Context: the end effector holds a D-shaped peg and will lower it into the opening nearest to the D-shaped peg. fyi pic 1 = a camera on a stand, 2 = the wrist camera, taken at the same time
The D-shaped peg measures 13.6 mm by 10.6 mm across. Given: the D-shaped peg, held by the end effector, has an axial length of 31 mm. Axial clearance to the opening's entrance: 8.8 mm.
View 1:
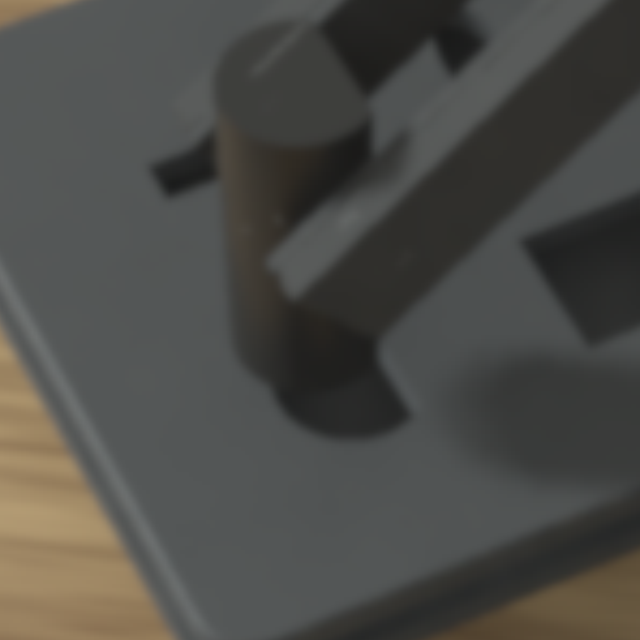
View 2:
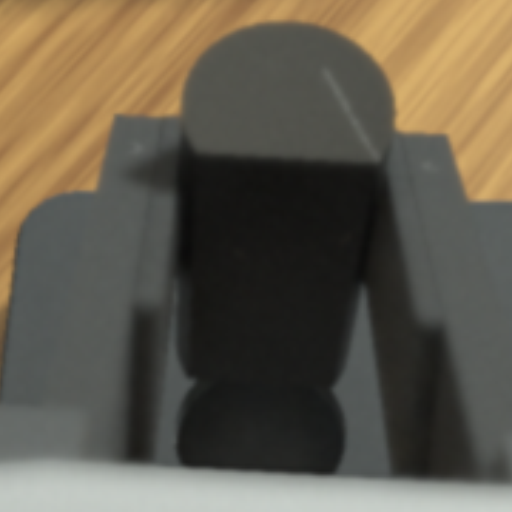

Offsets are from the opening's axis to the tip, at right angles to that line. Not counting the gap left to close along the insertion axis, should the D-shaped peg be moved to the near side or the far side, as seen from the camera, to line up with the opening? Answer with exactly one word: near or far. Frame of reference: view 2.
near
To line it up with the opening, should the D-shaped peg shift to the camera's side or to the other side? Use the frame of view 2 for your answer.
the camera's side
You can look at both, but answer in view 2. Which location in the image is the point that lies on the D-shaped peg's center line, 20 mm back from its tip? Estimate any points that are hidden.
[278, 201]
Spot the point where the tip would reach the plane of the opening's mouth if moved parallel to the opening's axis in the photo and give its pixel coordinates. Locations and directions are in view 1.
[309, 390]
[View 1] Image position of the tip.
[309, 330]
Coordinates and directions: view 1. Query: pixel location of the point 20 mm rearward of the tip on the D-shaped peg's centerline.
[302, 174]
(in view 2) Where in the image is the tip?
[262, 338]
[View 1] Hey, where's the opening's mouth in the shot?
[350, 375]
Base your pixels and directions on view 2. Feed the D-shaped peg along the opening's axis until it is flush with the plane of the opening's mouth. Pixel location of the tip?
[262, 388]
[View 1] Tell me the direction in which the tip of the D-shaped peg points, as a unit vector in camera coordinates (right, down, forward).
[0.03, 0.64, 0.77]
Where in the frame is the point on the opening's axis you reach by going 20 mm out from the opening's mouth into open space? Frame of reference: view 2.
[259, 313]
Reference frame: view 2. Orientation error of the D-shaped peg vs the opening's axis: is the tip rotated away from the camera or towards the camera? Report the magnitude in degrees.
0.3° towards
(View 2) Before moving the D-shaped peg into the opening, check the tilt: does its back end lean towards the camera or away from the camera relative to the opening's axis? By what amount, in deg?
0.3° away
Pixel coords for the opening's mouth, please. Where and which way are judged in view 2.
[260, 432]
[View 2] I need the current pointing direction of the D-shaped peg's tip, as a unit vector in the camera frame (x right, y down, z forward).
[-0.05, 0.54, 0.84]
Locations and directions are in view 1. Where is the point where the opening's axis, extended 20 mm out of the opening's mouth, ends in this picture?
[352, 233]
